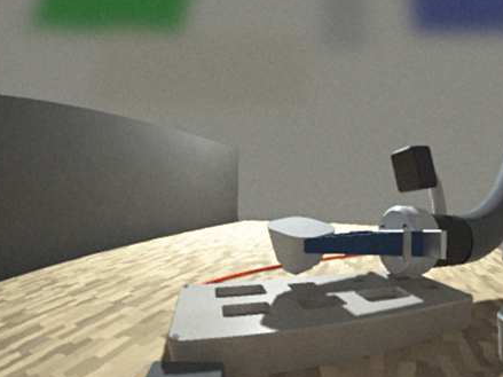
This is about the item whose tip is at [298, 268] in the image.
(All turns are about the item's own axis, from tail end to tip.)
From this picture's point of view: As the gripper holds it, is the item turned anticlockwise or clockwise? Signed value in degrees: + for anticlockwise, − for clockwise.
+31

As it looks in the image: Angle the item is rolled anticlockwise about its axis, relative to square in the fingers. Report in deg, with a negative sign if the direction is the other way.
+31

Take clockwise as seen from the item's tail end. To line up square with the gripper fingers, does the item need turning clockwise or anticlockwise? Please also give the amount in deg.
31° clockwise
